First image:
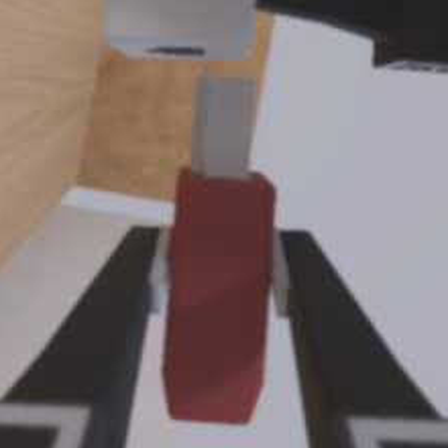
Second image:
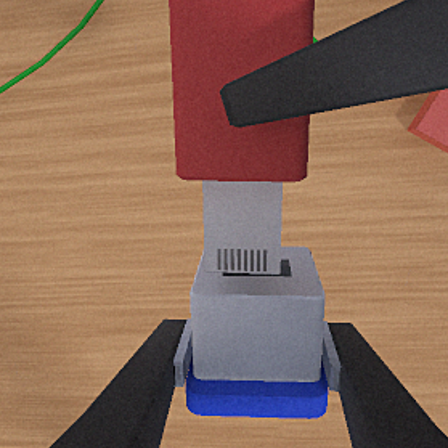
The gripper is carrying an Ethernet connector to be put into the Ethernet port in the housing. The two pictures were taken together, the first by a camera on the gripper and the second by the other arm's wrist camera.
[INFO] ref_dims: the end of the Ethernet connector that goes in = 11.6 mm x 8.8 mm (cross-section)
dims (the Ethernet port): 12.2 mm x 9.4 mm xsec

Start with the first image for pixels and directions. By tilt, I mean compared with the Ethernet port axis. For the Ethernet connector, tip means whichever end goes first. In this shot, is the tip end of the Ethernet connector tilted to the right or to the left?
It's tilted to the right.

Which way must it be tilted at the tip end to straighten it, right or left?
left

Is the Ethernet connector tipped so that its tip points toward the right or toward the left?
Its tip points toward the right.

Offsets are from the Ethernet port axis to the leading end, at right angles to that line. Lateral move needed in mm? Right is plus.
-8 mm

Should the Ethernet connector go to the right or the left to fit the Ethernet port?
It should go to the left.

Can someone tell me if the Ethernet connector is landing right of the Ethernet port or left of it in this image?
It's landing right of it.

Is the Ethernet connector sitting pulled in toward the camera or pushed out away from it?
Pushed out away from the camera, 2 mm.
